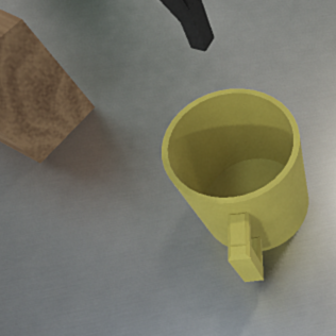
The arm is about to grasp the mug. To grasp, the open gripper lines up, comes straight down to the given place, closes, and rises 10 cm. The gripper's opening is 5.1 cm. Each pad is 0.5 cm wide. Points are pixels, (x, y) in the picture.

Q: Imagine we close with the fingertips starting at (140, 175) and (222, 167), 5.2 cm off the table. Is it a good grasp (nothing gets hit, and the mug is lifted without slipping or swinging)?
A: Yes
